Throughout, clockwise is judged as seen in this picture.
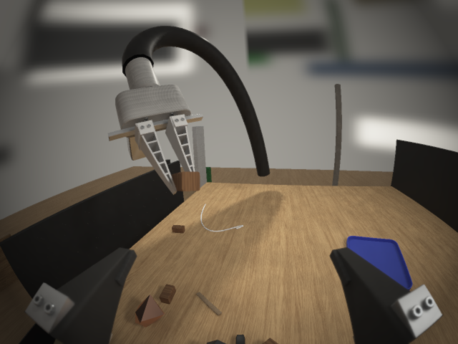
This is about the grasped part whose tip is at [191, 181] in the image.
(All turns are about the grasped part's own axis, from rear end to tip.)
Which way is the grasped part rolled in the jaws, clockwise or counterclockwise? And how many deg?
18° clockwise
